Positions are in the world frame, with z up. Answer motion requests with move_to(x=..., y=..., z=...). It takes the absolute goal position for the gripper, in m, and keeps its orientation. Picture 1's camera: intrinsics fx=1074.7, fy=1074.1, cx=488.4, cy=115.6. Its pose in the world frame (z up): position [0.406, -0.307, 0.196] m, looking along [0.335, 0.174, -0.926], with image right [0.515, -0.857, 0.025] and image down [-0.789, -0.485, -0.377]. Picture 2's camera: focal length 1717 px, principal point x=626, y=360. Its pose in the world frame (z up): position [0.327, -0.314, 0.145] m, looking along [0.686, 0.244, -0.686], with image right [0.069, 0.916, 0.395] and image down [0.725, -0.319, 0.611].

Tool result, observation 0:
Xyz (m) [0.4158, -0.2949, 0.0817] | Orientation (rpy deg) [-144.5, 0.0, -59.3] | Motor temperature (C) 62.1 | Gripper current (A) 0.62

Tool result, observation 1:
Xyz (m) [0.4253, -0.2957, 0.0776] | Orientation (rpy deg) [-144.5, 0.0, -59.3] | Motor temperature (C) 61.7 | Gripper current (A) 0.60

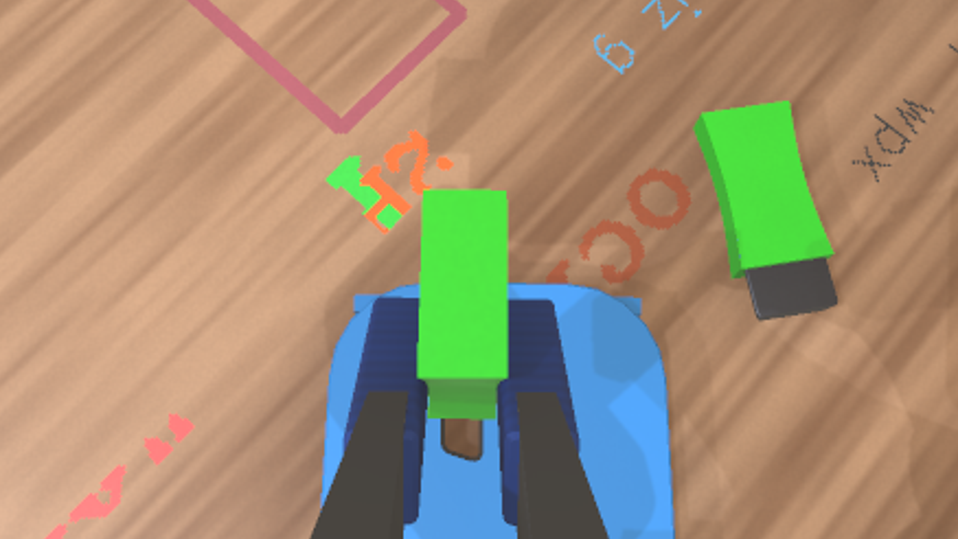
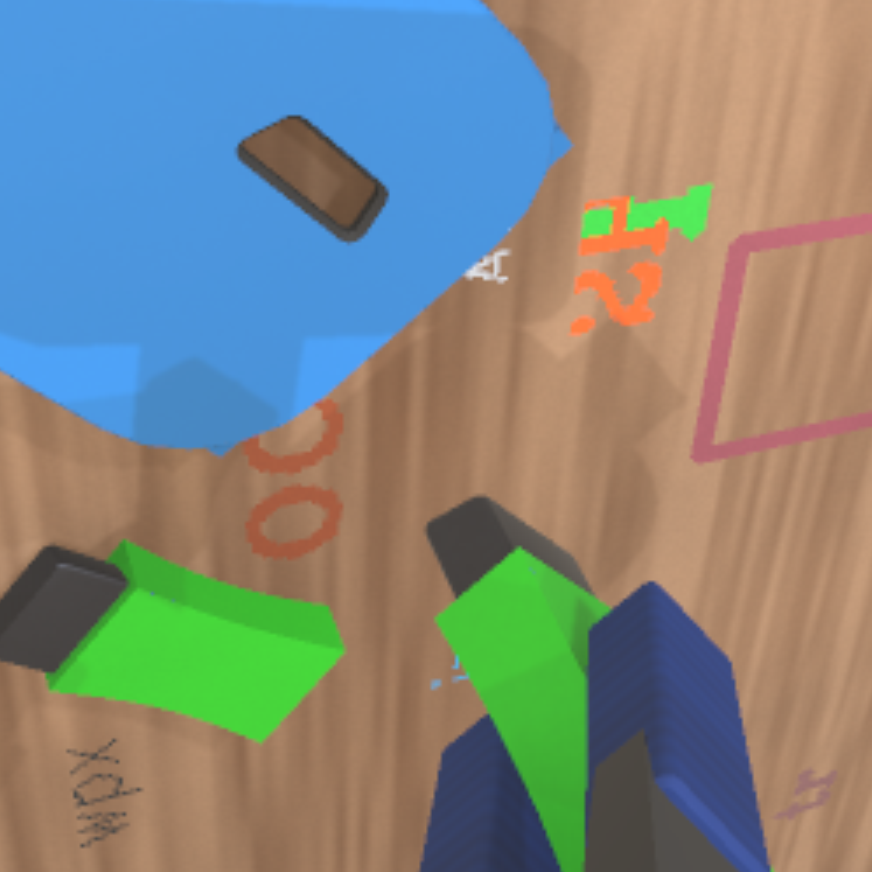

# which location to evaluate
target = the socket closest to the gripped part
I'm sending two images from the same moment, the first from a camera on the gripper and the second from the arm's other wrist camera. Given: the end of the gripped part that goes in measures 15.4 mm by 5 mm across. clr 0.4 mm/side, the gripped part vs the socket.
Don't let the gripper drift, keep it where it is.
move_to(x=0.4253, y=-0.2957, z=0.0776)
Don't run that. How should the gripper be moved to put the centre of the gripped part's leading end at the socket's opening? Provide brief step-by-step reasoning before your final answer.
Now at [0.4253, -0.2957, 0.0776]
Move by [0.0000, 0.0000, -0.0519]
x: 0.4253 + 0.0000 = 0.4253
y: -0.2957 + 0.0000 = -0.2957
z: 0.0776 - 0.0519 = 0.0257
=> move_to(x=0.4253, y=-0.2957, z=0.0257)
